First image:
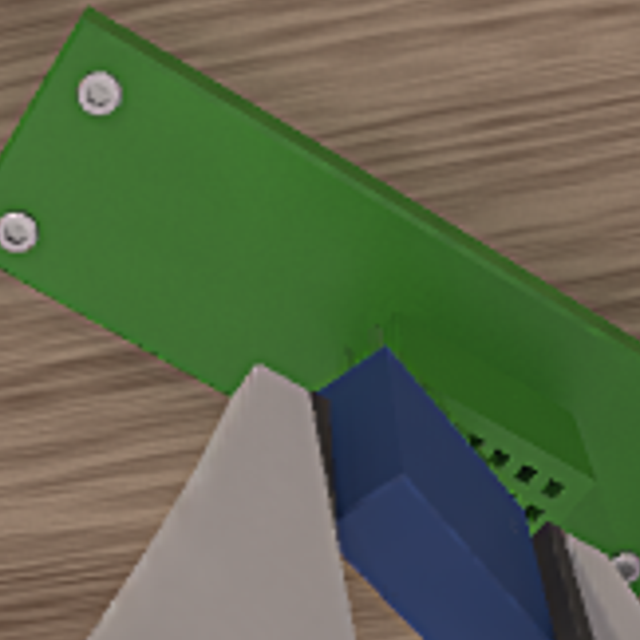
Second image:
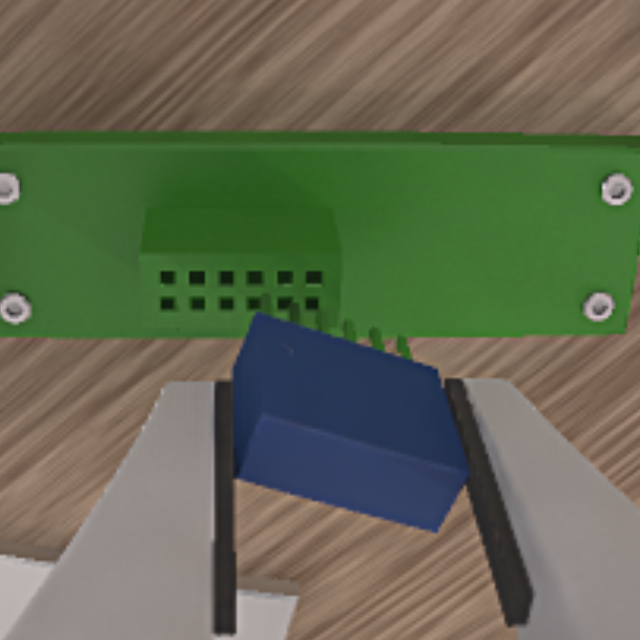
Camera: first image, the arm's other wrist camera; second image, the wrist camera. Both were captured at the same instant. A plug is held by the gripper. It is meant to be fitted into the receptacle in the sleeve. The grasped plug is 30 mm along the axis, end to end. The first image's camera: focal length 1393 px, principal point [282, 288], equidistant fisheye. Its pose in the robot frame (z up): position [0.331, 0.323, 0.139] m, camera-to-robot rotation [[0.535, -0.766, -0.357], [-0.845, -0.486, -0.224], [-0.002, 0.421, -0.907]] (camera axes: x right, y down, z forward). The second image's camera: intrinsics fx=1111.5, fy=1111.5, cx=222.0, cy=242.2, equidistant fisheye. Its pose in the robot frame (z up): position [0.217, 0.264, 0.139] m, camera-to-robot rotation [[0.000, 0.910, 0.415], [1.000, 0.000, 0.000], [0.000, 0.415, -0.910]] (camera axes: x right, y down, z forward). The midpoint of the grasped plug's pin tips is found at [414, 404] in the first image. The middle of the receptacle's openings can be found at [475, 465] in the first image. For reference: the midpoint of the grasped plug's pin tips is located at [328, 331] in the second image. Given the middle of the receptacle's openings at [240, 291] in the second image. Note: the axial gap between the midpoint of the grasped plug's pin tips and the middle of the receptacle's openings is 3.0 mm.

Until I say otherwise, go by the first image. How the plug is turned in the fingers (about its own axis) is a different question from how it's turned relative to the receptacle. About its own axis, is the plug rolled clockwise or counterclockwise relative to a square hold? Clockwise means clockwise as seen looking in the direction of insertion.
Clockwise

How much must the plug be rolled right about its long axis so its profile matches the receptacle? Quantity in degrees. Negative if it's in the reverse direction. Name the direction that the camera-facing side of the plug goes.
-20

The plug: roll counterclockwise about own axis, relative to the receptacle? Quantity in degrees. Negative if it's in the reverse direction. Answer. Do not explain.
-20

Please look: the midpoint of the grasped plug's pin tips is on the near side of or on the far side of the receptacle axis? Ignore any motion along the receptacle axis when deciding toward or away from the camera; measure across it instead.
Near side

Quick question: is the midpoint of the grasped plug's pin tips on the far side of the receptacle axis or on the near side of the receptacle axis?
Near side
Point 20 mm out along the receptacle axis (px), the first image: [500, 584]
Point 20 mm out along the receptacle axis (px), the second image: [243, 379]
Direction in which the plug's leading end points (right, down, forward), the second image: [0.00, -0.41, 0.91]
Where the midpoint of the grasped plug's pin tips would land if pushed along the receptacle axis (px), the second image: [326, 319]
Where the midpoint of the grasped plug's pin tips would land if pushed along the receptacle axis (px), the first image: [411, 389]
